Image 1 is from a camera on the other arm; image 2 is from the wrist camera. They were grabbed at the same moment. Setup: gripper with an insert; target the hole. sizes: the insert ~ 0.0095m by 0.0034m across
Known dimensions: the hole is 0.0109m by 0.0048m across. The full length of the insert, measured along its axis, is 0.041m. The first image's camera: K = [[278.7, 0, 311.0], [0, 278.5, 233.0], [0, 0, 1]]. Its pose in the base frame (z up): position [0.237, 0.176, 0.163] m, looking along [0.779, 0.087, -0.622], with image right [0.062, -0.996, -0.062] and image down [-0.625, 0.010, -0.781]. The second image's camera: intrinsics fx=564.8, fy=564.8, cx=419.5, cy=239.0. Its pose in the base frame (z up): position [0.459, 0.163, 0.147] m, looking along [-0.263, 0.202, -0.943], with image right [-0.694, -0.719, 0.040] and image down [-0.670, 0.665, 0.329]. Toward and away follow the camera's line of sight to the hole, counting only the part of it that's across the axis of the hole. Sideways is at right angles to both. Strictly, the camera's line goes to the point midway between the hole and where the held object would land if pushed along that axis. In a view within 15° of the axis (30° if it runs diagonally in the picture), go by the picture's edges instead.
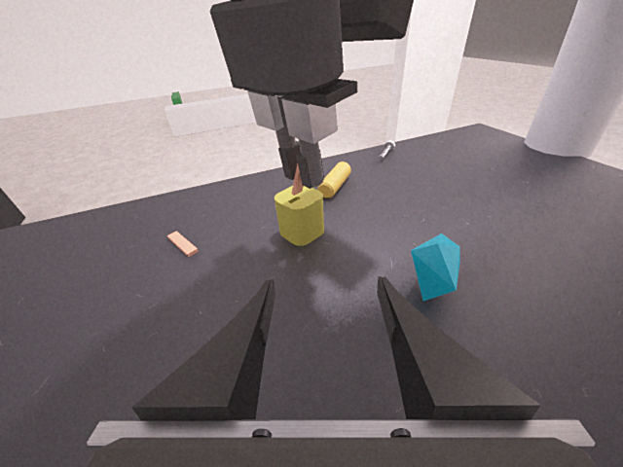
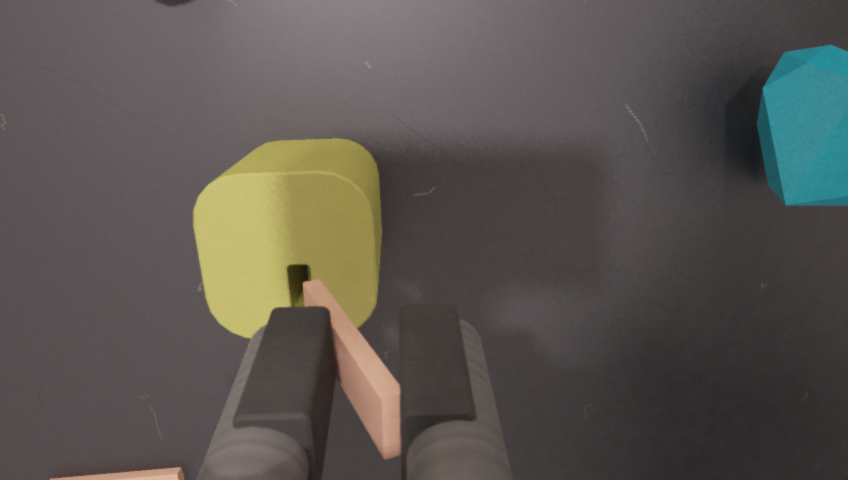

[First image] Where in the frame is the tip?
(296, 192)
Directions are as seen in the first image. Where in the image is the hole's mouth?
(294, 199)
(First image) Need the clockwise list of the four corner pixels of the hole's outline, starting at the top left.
(287, 201), (297, 196), (300, 198), (291, 203)
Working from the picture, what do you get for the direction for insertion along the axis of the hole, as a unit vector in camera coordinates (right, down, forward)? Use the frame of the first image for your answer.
[0.06, 0.78, 0.62]
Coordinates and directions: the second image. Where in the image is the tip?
(313, 303)
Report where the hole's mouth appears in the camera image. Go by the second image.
(300, 289)
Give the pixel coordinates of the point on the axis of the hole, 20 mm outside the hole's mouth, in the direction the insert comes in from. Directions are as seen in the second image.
(282, 337)
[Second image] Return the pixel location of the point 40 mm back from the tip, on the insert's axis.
(393, 423)
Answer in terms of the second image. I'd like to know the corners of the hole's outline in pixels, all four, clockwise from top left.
(286, 265), (309, 264), (314, 312), (291, 313)
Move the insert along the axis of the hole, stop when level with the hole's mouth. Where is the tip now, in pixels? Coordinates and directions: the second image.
(319, 285)
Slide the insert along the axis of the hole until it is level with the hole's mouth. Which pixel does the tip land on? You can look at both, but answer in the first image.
(297, 200)
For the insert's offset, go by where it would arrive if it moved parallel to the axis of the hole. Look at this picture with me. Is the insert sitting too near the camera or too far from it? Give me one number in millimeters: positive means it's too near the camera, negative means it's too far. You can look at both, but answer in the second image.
+2.1 mm
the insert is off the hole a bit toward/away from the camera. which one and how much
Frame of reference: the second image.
toward, 2.1 mm
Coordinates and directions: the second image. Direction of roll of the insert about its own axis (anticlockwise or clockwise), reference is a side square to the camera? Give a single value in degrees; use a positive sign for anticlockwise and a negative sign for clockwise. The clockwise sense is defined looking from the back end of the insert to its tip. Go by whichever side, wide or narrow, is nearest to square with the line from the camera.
-26
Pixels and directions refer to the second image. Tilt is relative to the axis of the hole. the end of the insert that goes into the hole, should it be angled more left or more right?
right
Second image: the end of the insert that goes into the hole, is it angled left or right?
left
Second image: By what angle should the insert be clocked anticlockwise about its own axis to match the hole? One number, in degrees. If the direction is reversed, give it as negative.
+1
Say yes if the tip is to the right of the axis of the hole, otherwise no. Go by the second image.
Yes
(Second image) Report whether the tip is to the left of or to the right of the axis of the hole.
Right
